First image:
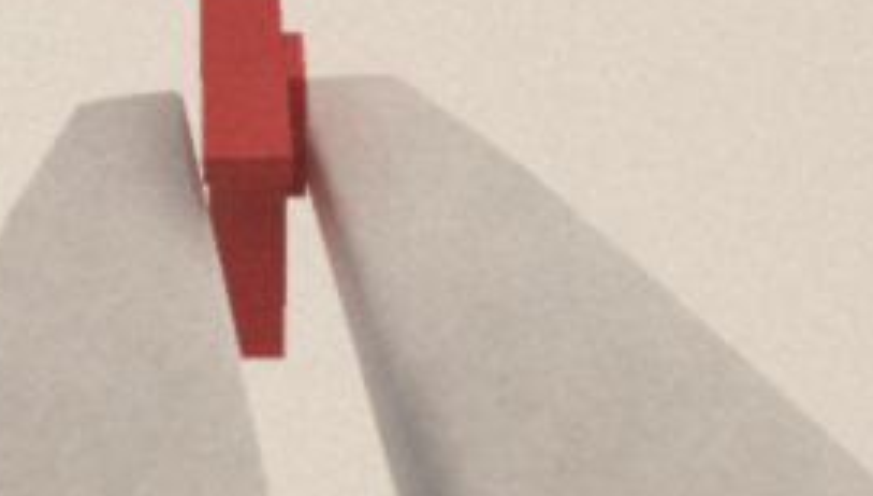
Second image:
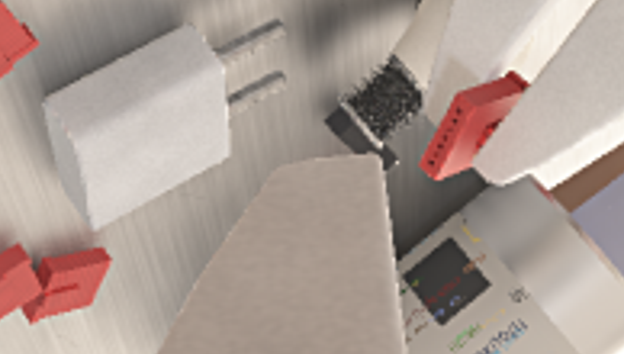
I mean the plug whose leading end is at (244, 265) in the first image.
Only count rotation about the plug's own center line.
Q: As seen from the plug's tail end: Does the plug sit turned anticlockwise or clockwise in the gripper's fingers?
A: clockwise

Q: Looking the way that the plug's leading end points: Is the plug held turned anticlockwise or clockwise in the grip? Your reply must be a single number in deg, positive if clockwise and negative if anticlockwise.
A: 6

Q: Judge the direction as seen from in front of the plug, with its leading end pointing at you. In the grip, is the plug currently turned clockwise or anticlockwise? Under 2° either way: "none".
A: anticlockwise

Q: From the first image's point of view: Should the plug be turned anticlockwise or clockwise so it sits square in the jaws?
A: anticlockwise
